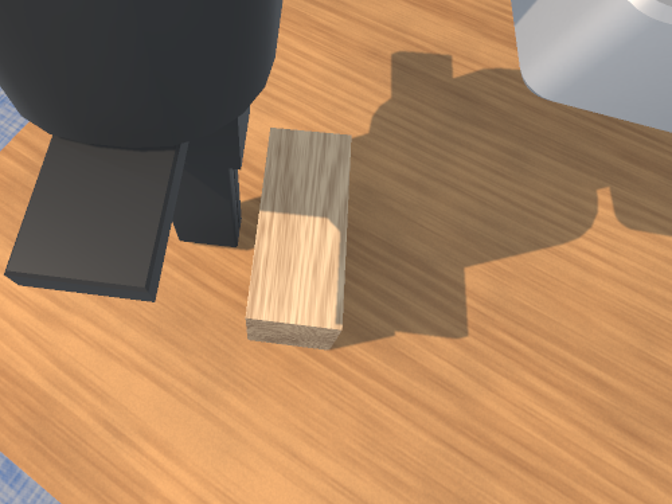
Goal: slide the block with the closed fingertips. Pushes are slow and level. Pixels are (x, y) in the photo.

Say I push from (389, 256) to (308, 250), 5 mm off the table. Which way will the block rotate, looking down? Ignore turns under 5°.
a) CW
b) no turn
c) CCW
b
